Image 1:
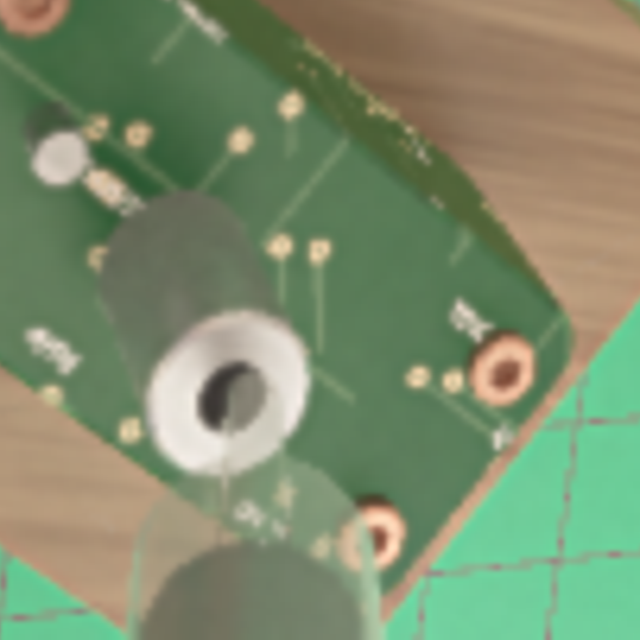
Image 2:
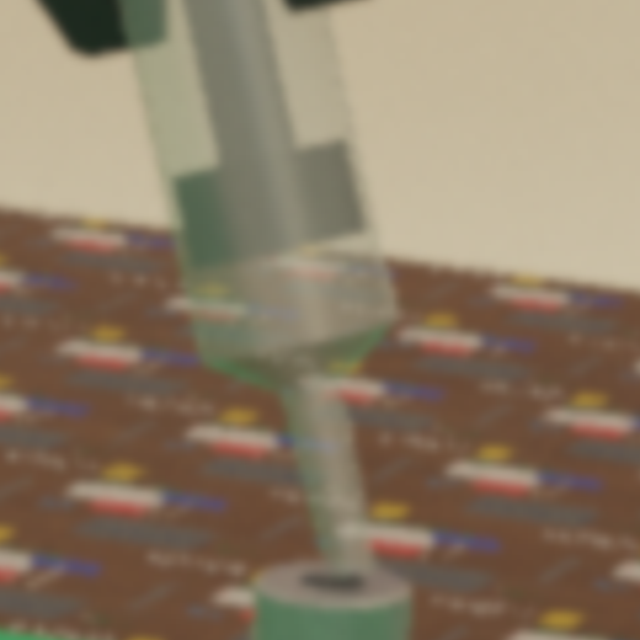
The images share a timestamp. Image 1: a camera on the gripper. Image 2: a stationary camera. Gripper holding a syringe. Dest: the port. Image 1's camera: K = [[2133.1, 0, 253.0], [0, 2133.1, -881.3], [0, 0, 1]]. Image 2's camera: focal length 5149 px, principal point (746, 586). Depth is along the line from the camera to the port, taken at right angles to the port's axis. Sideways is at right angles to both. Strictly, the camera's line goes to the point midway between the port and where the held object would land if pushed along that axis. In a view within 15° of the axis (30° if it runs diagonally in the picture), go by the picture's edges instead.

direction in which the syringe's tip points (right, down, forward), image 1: [0.00, 0.00, 1.00]
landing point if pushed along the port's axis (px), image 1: (251, 390)
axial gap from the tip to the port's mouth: 0.6 mm
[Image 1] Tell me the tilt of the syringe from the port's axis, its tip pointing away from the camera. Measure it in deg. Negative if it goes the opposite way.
11
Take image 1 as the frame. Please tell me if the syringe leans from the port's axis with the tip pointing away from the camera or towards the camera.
away
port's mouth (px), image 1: (231, 398)
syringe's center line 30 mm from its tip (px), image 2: (249, 116)
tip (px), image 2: (352, 573)
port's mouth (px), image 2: (332, 581)
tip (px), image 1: (254, 397)
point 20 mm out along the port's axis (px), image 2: (346, 277)
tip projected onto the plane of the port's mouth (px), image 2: (351, 582)
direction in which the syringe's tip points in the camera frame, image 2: [0.21, 0.97, 0.12]
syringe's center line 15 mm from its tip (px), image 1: (254, 569)
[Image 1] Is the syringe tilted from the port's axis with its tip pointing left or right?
right
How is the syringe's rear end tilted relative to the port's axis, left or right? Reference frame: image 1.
left
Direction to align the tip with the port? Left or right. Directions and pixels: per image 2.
left
